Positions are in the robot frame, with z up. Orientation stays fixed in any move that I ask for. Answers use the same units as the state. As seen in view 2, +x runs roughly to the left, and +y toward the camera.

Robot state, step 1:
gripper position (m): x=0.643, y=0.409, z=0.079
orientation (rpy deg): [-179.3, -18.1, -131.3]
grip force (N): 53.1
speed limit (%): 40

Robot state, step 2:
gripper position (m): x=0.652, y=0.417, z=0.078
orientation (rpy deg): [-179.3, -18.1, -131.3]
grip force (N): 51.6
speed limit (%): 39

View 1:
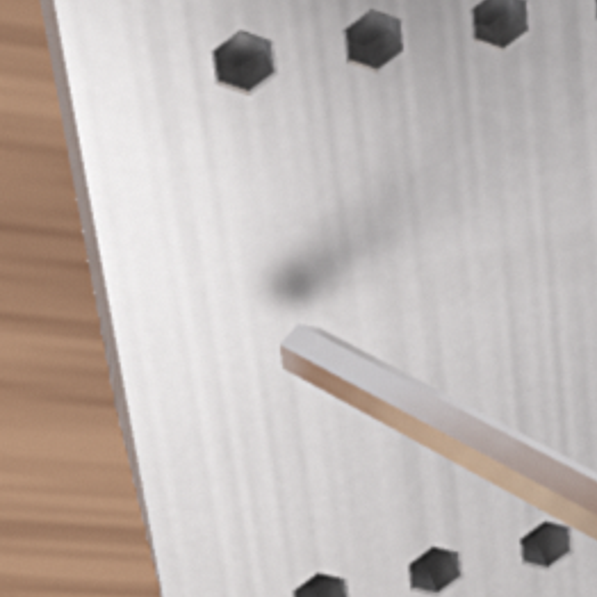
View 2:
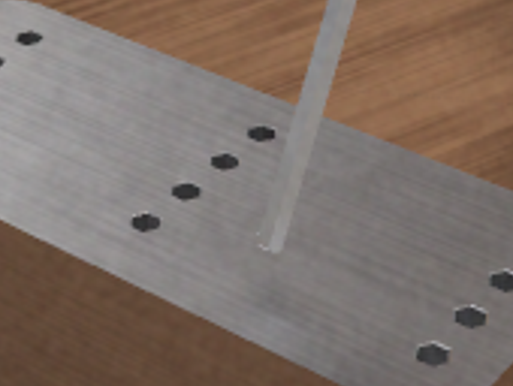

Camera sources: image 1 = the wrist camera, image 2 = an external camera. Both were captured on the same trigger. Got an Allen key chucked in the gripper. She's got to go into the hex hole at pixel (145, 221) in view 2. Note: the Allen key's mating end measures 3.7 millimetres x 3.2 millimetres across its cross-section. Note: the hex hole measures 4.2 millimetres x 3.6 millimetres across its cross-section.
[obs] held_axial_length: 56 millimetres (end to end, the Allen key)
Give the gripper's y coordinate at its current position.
0.417
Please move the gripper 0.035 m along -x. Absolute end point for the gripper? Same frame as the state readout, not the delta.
x=0.617, y=0.417, z=0.078
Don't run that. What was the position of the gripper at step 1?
x=0.643, y=0.409, z=0.079
